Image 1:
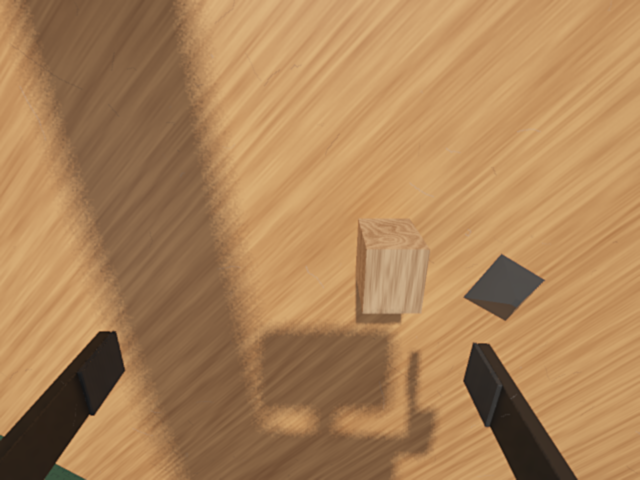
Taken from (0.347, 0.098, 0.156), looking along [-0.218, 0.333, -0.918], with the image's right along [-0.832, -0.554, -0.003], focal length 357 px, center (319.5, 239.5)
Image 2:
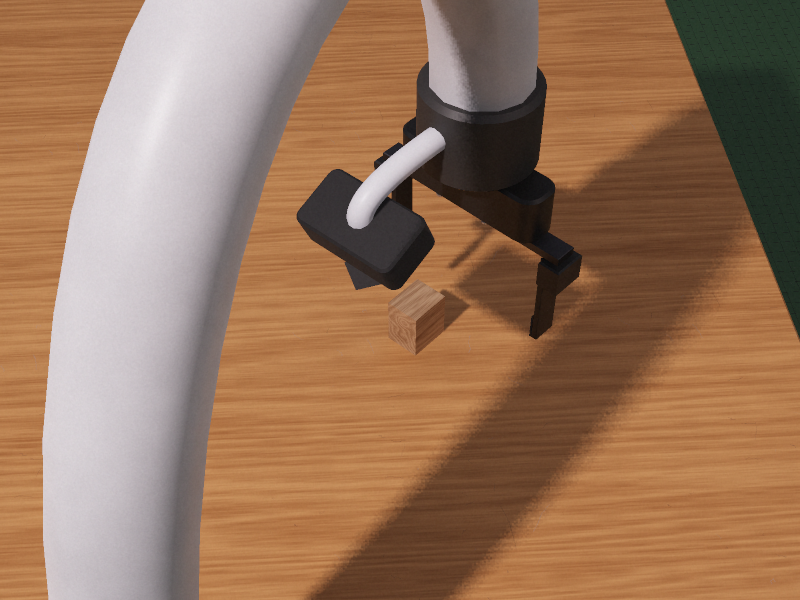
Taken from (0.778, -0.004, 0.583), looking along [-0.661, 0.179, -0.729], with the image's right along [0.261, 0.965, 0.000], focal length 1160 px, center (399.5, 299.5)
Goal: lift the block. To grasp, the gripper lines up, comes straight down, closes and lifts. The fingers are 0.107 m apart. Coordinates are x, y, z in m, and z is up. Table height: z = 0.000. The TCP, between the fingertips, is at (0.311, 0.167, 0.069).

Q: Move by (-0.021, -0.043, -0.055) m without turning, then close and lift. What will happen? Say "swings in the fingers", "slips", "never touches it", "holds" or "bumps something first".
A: holds

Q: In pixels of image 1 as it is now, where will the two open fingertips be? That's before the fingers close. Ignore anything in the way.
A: (272, 217) and (524, 226)

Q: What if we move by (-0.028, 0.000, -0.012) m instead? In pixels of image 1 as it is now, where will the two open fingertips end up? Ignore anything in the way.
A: (213, 362) and (512, 371)

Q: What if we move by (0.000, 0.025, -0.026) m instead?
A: (132, 347) and (399, 355)

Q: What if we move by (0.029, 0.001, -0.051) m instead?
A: (116, 238) and (369, 247)

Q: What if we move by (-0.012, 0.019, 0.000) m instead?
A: (134, 405) and (454, 414)
